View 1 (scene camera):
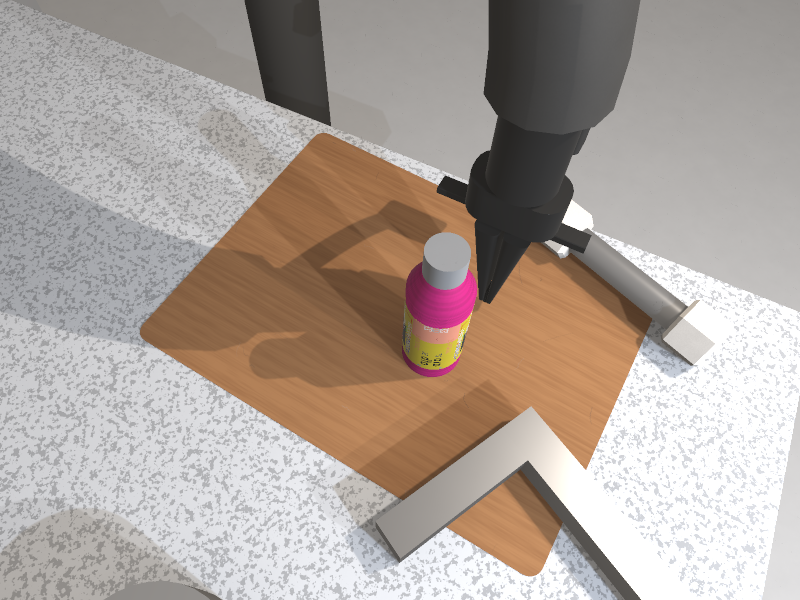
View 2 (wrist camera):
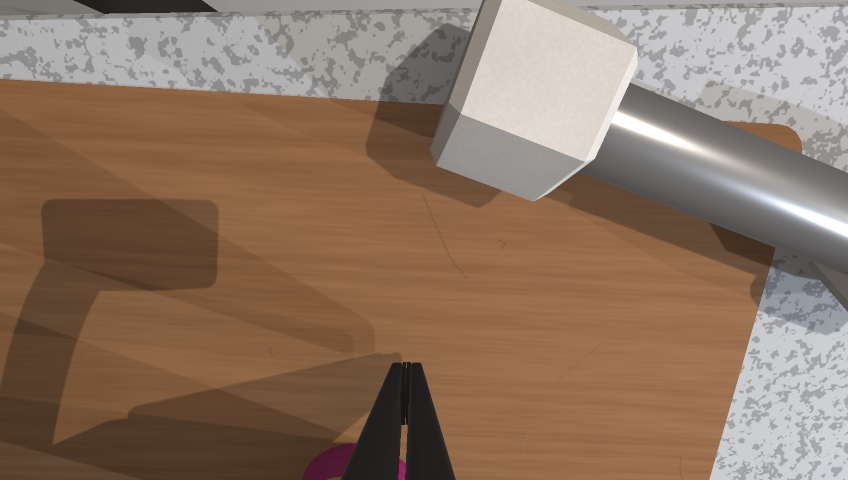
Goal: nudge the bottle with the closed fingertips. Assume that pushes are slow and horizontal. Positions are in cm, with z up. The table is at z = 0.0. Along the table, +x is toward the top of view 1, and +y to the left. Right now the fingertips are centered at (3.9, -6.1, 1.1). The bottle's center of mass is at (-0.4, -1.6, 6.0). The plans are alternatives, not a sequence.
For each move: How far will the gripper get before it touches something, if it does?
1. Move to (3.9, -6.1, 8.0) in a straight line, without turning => All the way
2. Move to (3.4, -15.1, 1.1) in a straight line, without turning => All the way
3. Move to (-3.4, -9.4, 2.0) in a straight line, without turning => All the way
